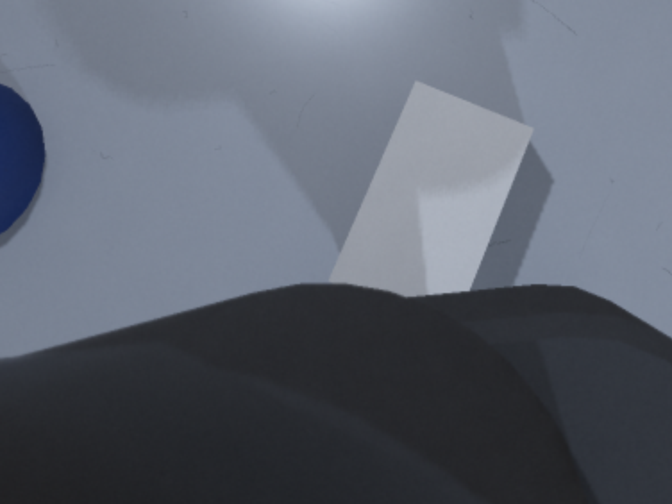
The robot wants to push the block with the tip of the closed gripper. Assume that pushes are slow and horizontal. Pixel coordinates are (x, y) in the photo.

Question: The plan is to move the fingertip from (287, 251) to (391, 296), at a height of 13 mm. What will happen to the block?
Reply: It slides, and turns counterclockwise by about 30° (seen from above).
